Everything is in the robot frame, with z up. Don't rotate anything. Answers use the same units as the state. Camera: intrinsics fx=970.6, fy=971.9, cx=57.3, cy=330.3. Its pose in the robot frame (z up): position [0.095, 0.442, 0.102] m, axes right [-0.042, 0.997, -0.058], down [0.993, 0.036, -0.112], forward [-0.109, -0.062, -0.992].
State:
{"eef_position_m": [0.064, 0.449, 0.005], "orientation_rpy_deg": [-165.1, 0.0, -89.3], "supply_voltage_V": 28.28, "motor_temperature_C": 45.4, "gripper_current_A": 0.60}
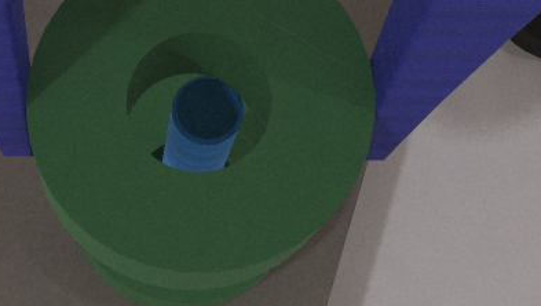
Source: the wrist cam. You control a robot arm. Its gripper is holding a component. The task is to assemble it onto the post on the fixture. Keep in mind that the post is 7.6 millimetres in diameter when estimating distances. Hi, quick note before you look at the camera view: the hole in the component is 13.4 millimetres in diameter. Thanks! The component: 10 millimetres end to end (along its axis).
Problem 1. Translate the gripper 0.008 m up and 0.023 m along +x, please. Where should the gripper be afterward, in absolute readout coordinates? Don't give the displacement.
[0.087, 0.449, 0.013]
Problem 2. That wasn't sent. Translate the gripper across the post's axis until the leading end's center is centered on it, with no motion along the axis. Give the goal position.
[0.061, 0.451, 0.005]
